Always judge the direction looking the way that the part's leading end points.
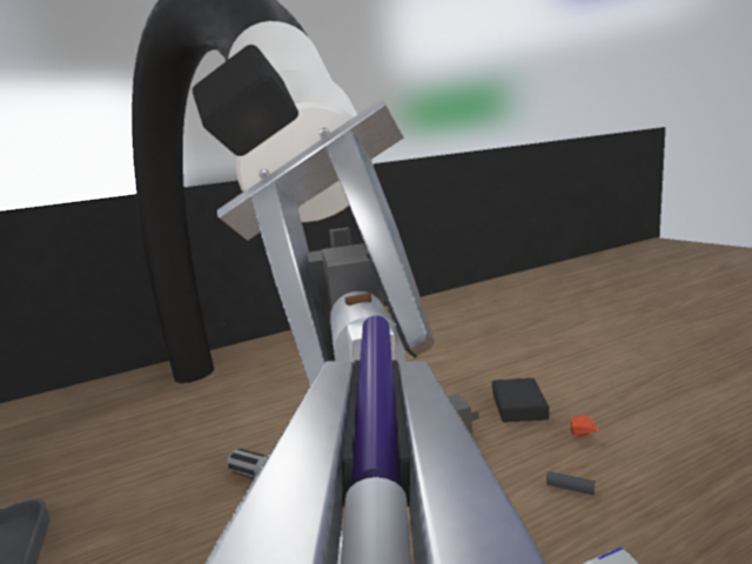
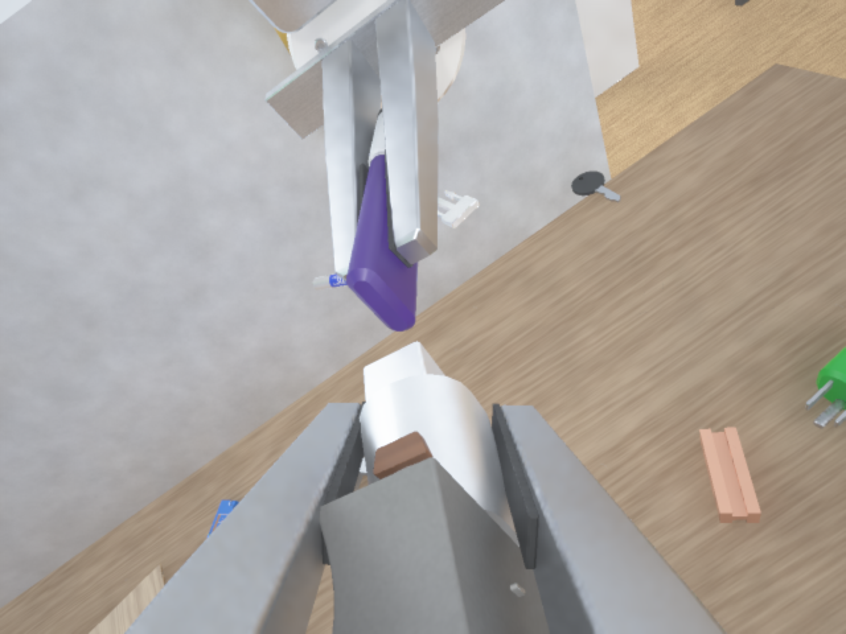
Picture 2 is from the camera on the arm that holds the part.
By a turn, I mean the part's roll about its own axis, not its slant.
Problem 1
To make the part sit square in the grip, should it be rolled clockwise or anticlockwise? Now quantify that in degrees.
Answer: 28 deg clockwise
